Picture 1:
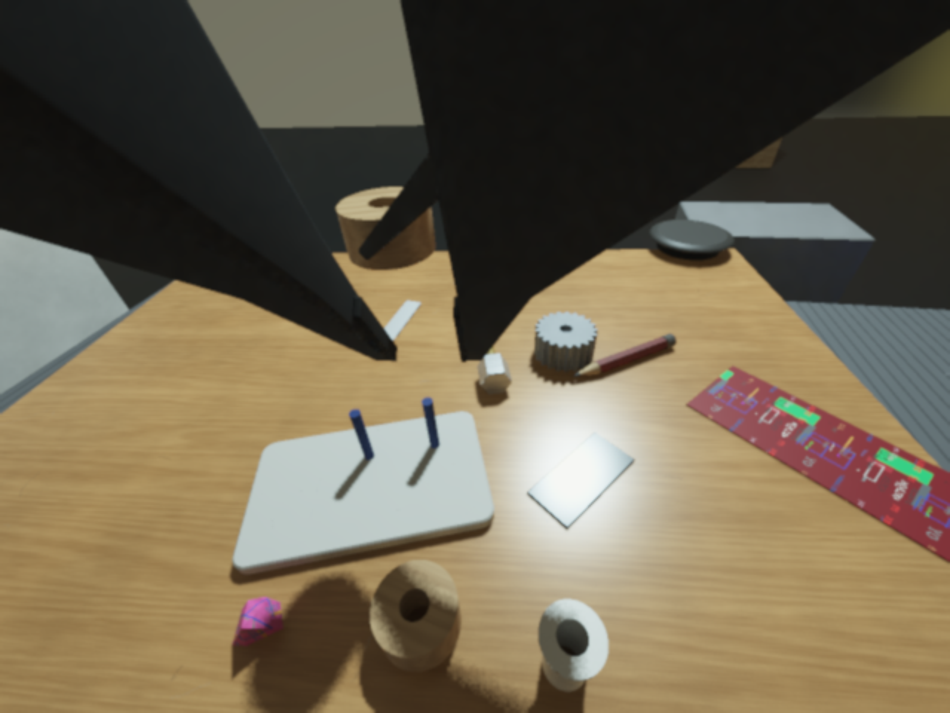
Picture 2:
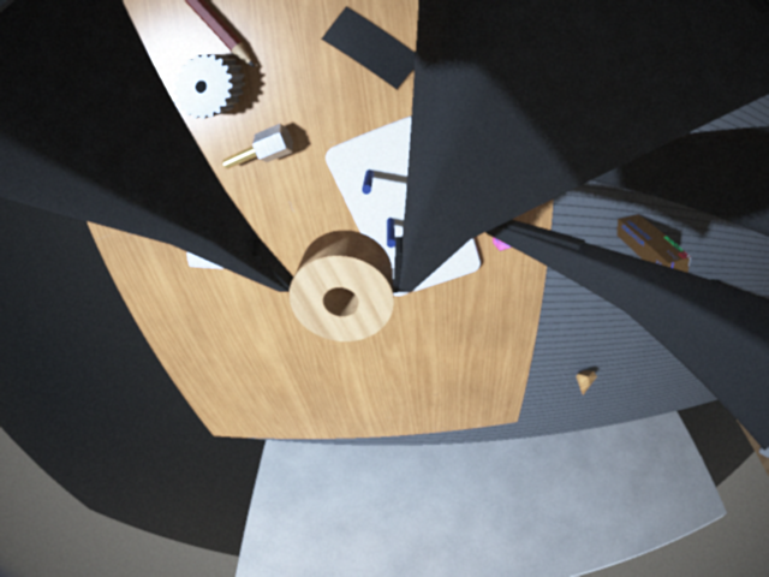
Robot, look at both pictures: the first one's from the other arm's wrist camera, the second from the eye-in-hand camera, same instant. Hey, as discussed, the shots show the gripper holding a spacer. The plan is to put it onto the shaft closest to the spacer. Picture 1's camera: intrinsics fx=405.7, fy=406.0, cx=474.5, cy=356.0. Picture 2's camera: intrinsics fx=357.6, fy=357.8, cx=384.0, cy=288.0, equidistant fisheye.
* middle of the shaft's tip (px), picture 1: (427, 401)
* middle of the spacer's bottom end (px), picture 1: (392, 250)
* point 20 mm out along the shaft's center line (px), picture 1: (422, 374)
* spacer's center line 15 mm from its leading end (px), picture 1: (386, 214)
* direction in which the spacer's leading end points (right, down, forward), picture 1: [0.05, 0.77, 0.64]
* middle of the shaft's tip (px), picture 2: (366, 189)
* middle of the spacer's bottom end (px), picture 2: (346, 271)
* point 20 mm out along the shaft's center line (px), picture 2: (364, 201)
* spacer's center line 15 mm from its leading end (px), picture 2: (342, 293)
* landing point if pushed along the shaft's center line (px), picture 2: (361, 197)
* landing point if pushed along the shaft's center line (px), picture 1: (420, 396)

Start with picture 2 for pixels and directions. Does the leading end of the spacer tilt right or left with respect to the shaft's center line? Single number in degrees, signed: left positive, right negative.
0

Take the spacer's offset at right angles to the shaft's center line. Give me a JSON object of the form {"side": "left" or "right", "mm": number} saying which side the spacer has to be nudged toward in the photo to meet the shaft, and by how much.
{"side": "right", "mm": 2.2}

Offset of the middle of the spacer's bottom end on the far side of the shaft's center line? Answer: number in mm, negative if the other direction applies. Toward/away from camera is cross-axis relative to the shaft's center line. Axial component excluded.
5.4

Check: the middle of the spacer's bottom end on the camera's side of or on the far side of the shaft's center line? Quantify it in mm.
5.4 mm to the far side

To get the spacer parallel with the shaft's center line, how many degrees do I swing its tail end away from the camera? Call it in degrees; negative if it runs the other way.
0
